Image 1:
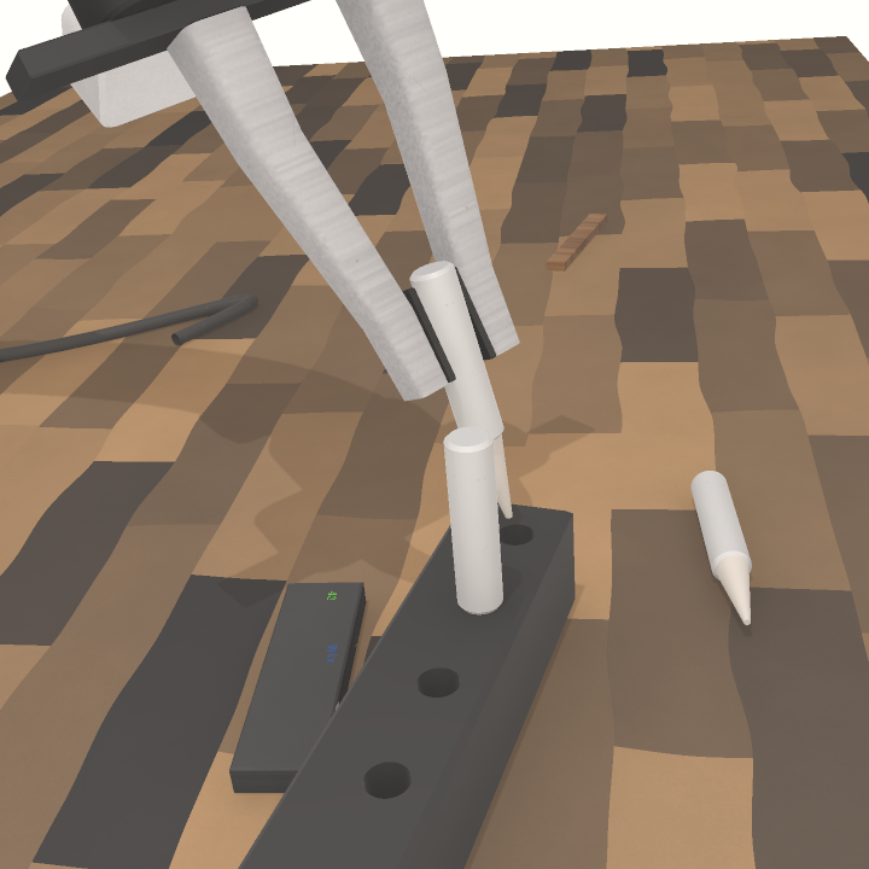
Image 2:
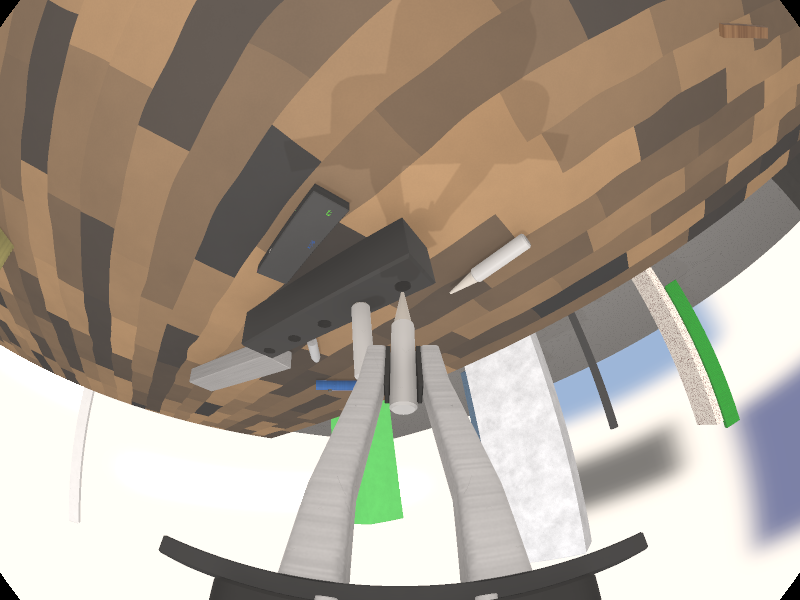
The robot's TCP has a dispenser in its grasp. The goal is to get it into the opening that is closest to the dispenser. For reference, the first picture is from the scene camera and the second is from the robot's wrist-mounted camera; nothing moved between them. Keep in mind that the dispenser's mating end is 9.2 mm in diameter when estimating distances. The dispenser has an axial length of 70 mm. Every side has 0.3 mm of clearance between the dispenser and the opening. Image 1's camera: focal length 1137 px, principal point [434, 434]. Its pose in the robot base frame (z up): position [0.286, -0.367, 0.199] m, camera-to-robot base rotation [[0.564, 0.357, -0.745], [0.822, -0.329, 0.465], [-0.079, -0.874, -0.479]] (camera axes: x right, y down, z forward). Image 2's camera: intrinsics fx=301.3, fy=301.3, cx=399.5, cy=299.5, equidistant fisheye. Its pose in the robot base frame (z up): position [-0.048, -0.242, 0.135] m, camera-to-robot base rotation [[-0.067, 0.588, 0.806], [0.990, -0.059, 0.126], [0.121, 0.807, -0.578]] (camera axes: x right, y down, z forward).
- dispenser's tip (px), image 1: [509, 516]
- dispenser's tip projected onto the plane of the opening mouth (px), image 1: [510, 534]
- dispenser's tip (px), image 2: [402, 293]
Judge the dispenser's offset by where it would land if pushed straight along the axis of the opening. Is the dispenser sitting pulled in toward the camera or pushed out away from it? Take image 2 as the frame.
Pulled in toward the camera, 1.3 mm.
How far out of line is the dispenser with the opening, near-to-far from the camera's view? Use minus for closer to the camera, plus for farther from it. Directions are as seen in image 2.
-1.3 mm
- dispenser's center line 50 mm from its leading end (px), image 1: [454, 343]
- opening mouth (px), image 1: [515, 534]
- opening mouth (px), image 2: [402, 286]
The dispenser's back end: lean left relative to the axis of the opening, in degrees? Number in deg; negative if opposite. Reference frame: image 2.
+6
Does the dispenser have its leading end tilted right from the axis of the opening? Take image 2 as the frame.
yes
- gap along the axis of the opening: 0.55 cm
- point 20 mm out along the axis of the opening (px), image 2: [407, 316]
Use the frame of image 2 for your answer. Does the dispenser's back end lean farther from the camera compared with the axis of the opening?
no
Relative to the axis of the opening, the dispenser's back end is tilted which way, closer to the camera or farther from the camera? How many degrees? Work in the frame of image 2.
closer, 12°
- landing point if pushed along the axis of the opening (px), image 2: [401, 285]
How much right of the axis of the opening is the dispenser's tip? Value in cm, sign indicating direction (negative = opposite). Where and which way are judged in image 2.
-0.08
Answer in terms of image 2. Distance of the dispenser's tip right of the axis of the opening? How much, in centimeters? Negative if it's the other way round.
-0.08
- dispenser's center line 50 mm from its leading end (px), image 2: [403, 369]
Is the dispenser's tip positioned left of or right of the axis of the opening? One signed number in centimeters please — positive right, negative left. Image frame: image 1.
-0.15
